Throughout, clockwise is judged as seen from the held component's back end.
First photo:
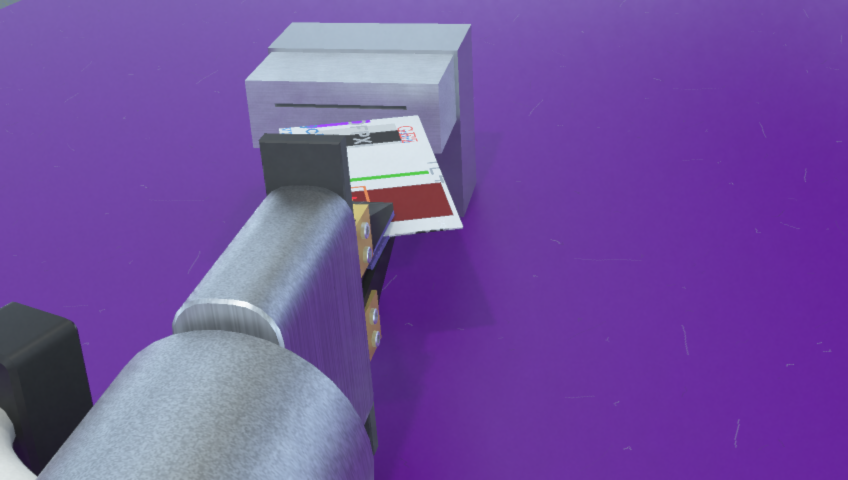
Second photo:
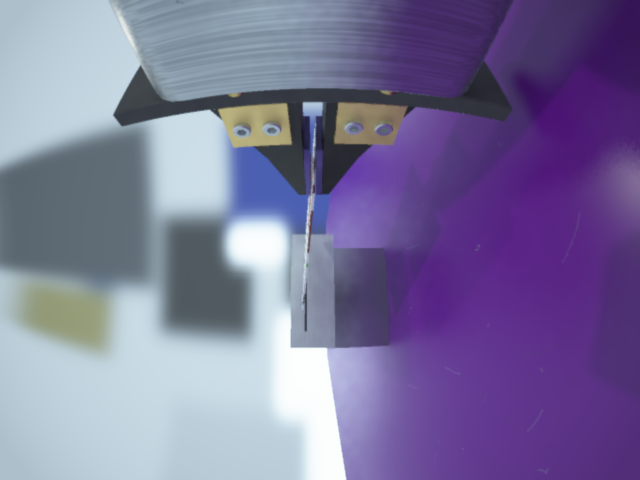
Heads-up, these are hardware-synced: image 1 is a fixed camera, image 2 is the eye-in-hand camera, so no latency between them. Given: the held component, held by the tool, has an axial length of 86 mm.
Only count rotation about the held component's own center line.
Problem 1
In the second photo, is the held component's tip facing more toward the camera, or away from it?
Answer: away
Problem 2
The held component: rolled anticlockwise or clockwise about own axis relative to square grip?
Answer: clockwise
